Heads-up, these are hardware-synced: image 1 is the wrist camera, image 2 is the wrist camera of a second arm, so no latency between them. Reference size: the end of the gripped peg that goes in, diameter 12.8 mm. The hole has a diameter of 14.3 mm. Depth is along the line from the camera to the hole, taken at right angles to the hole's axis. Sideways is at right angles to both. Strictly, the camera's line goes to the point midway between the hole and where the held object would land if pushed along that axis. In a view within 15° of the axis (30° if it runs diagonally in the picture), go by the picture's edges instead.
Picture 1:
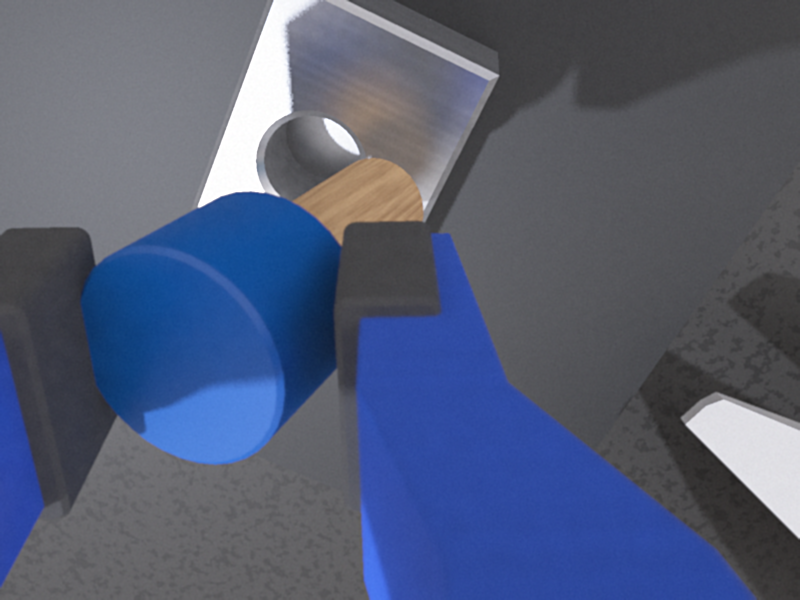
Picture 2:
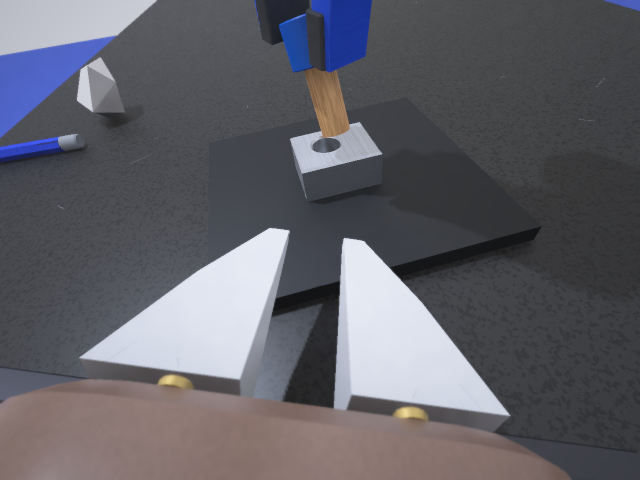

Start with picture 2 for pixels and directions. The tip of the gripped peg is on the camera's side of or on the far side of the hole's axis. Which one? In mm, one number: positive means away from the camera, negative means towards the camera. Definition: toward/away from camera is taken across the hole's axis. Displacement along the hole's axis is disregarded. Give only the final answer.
-9.7

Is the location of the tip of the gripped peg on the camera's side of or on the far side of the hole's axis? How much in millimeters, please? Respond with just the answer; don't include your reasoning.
9.7 mm to the camera's side

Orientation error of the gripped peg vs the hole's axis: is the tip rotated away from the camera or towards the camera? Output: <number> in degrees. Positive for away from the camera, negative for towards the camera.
-14

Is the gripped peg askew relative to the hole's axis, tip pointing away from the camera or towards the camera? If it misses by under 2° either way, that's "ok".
towards

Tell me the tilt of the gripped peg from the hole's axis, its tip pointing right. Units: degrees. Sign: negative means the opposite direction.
10

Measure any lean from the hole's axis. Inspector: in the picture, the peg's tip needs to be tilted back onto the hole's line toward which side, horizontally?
Left
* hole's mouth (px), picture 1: (311, 166)
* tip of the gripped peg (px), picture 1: (378, 205)
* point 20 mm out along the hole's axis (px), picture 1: (281, 215)
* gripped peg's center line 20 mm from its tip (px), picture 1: (306, 260)
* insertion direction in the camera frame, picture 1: [0.09, -0.44, 0.89]
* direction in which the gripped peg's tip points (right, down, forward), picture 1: [0.38, -0.40, 0.83]
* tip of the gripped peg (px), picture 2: (336, 131)
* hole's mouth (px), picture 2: (326, 143)
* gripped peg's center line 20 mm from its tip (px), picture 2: (323, 85)
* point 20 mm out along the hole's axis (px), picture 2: (321, 104)
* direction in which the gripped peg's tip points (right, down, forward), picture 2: [0.29, 0.80, 0.53]
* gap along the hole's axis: 11.3 mm
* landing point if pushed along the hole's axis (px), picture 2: (337, 153)
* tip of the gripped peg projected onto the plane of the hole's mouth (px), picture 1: (387, 179)
